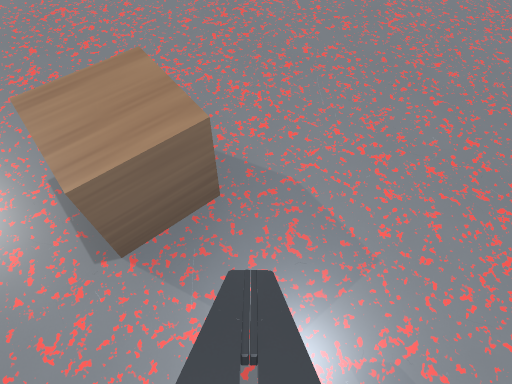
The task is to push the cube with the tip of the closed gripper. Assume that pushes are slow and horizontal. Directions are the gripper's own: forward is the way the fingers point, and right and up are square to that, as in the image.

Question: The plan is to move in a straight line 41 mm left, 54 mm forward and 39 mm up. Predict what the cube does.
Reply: It slides, and turns counterclockwise by about 20° (seen from above).
